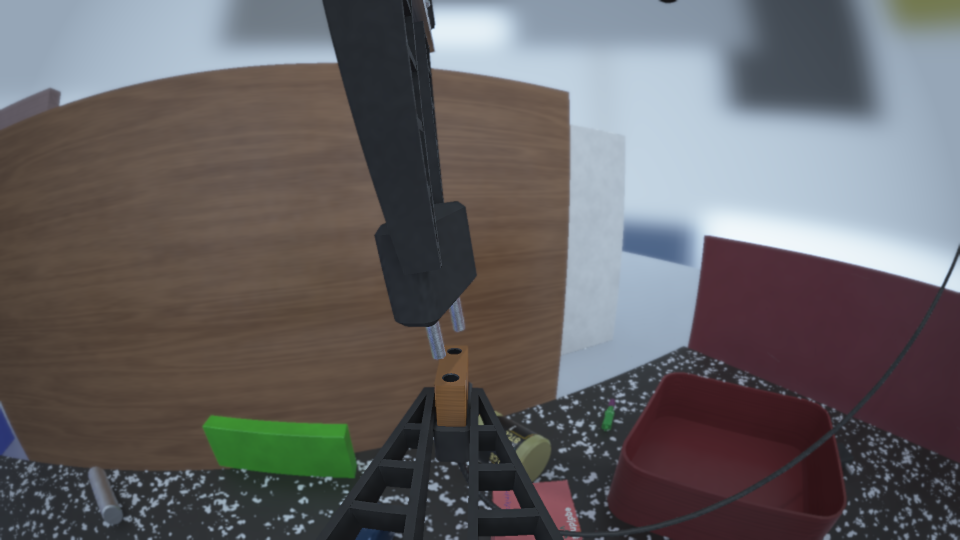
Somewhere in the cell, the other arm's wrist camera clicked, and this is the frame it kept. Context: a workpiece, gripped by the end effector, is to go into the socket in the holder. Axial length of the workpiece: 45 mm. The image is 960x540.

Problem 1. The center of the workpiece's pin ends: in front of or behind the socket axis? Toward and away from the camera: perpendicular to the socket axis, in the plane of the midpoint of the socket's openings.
Behind
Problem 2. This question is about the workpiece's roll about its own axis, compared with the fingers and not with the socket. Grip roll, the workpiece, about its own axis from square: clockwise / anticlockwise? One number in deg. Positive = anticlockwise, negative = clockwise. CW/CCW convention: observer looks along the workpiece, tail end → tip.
-20
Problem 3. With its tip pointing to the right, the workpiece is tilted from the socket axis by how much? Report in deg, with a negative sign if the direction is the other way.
9
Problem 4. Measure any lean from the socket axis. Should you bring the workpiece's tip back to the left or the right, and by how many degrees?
The left, 9°
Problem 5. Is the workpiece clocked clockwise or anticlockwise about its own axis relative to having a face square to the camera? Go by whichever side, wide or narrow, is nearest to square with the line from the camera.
Clockwise
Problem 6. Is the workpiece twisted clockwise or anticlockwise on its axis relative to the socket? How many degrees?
17° clockwise
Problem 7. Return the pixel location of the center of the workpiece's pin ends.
(450, 342)
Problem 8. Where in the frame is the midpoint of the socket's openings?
(452, 363)
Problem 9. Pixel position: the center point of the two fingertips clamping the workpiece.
(430, 249)
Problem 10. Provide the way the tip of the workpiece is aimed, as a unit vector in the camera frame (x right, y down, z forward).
[0.15, 0.95, 0.29]
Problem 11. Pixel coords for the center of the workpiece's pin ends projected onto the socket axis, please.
(452, 344)
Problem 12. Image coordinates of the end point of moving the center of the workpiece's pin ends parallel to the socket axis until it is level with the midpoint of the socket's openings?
(450, 361)
